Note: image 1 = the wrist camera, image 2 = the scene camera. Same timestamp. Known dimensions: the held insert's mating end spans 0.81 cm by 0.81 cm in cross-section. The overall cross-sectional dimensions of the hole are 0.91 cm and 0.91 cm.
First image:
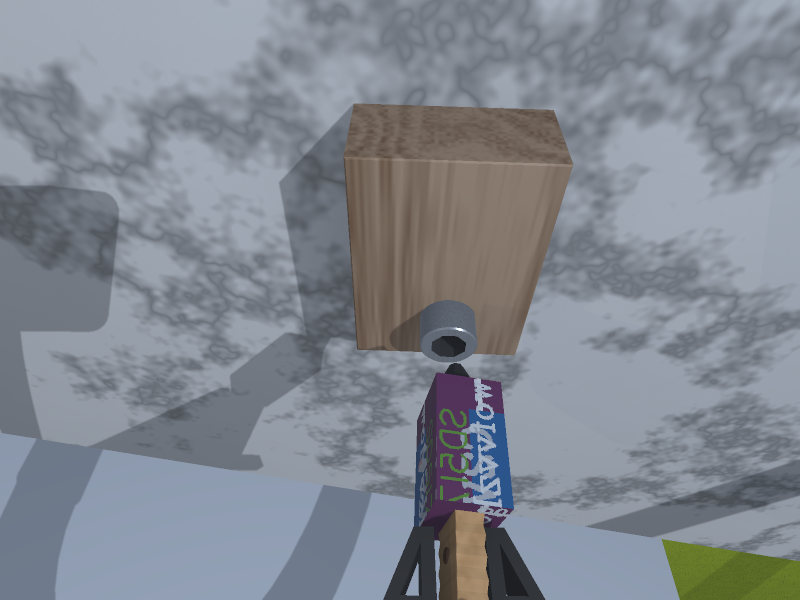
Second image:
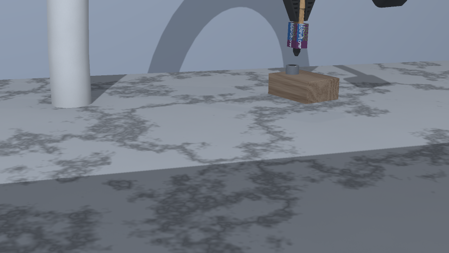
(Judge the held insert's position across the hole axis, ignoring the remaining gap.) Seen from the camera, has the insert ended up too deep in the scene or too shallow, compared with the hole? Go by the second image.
Too shallow
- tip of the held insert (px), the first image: [455, 367]
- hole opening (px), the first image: [448, 346]
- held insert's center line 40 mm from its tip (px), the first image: [460, 537]
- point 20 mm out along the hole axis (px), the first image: [451, 411]
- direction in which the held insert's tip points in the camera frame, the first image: [0.05, -0.72, 0.69]
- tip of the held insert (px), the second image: [296, 56]
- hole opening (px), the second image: [292, 65]
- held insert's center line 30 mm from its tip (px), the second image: [298, 29]
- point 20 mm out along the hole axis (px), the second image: [293, 48]
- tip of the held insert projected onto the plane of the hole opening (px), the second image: [295, 66]
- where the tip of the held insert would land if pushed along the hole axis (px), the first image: [453, 330]
